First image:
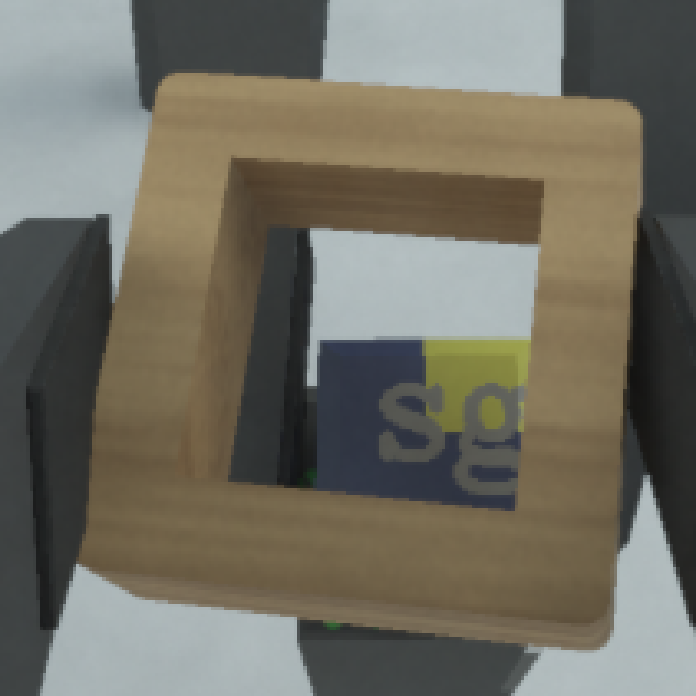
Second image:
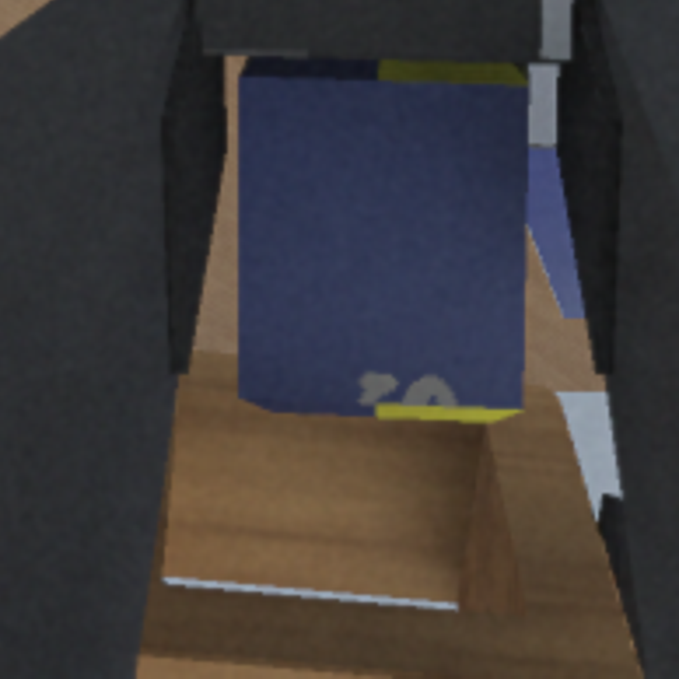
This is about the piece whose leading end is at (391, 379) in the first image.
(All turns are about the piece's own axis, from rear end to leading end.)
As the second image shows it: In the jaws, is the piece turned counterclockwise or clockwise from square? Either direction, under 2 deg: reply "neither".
Counterclockwise
